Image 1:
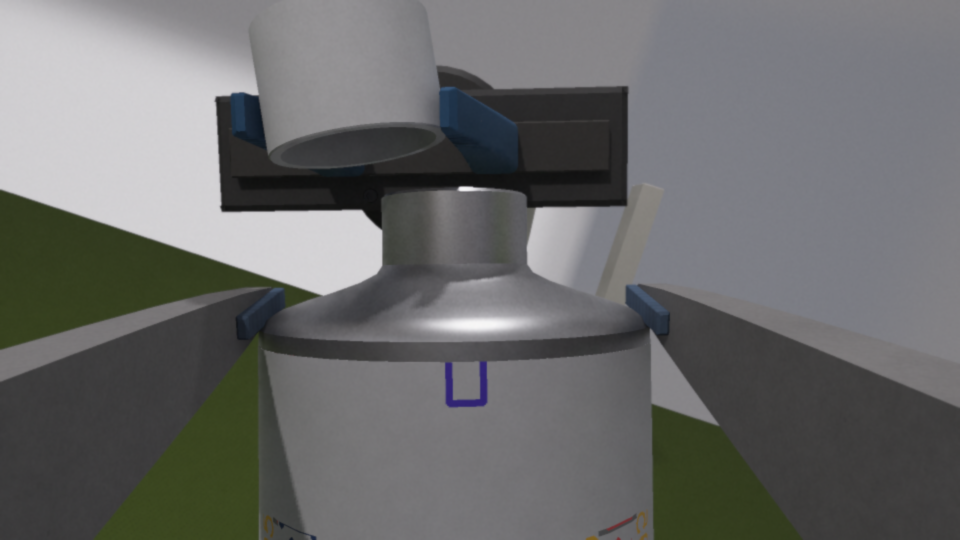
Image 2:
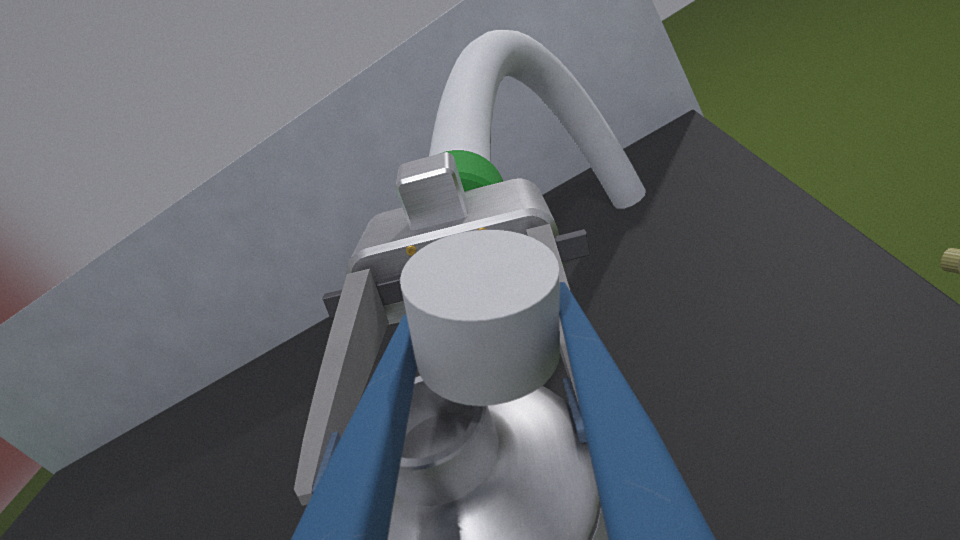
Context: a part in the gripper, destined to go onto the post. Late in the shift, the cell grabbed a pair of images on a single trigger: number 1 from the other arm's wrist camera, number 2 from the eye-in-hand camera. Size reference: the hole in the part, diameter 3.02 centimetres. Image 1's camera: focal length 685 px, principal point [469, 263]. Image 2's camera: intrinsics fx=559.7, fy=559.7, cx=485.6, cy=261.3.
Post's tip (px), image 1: [454, 196]
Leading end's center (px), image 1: [359, 148]
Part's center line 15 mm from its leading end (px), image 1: [347, 73]
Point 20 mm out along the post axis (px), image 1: [453, 98]
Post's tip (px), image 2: [425, 415]
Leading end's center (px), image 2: [487, 352]
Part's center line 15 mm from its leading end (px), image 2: [482, 302]
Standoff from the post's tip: 8.6 mm
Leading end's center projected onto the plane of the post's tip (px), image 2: [495, 377]
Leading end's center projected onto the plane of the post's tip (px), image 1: [360, 192]

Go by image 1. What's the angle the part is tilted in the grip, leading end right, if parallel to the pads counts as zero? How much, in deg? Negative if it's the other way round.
8.9

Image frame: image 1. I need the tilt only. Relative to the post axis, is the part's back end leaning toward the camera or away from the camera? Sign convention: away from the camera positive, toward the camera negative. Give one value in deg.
1.5

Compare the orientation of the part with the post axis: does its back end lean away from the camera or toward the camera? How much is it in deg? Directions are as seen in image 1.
1.5° away

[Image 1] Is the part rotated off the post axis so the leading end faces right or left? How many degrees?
8.8° right

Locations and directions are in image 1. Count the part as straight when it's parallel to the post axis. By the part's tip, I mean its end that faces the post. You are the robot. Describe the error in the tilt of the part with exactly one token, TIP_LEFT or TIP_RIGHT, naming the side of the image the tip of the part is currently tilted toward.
TIP_RIGHT

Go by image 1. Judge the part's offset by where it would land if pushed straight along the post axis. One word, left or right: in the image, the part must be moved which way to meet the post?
right

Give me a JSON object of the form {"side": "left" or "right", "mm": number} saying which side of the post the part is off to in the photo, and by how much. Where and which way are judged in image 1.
{"side": "left", "mm": 18.7}

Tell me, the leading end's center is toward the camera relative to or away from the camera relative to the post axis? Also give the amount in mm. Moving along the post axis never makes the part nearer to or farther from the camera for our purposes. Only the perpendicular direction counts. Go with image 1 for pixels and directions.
5.7 mm toward
